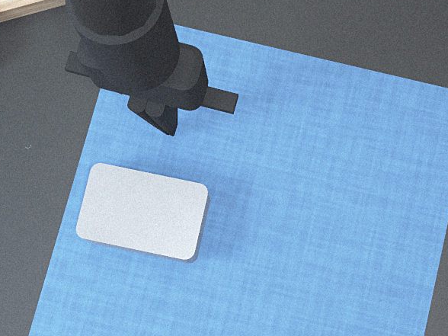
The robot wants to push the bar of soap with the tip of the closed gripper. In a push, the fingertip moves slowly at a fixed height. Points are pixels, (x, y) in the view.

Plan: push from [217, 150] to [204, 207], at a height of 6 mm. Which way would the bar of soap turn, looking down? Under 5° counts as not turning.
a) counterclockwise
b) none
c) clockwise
c
